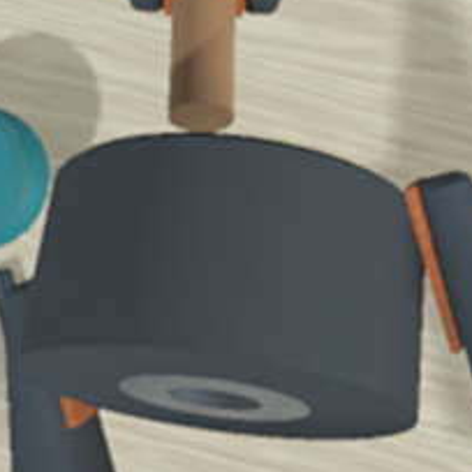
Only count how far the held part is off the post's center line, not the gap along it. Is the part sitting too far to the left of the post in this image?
No
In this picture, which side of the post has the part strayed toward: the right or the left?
It has strayed toward the right.
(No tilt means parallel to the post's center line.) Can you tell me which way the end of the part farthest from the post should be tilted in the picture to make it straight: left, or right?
Right
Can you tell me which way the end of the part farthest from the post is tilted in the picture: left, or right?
Left
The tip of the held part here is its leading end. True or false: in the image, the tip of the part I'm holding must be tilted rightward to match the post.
False
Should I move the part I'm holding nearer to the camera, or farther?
I should move it farther.
